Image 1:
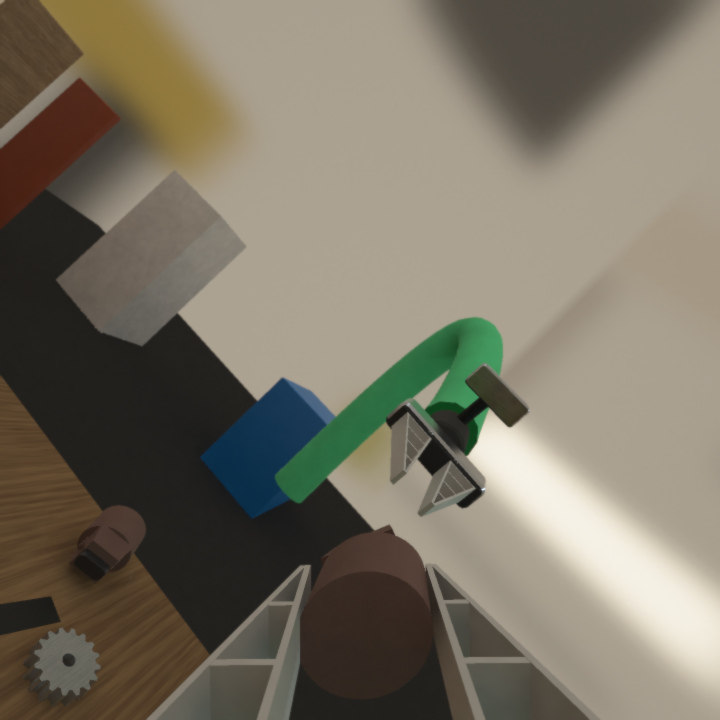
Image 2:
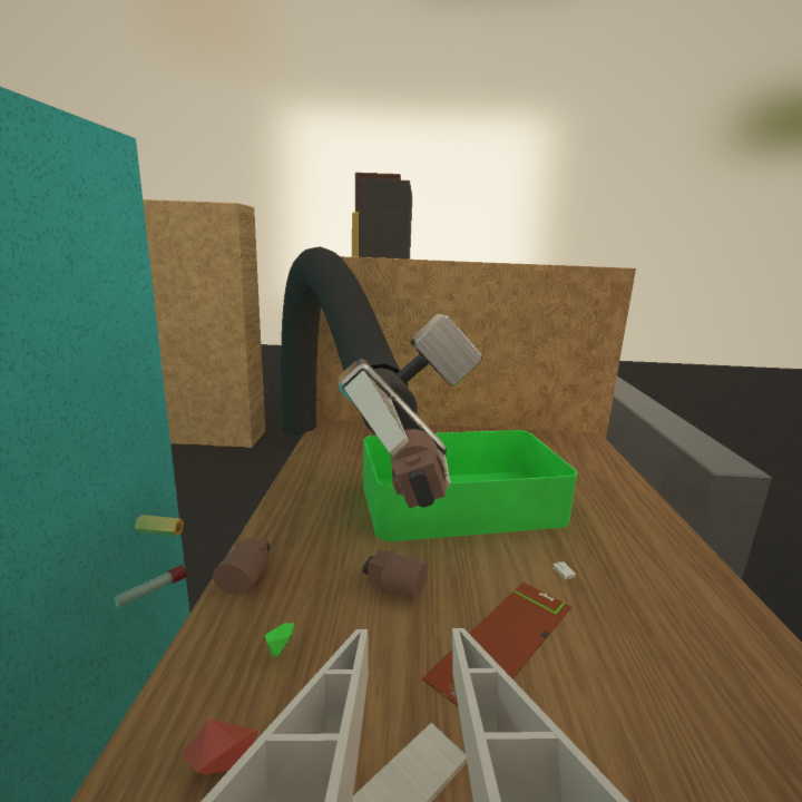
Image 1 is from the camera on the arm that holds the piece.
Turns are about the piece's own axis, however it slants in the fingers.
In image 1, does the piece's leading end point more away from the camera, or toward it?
Away
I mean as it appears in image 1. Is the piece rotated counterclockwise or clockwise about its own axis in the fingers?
Counterclockwise
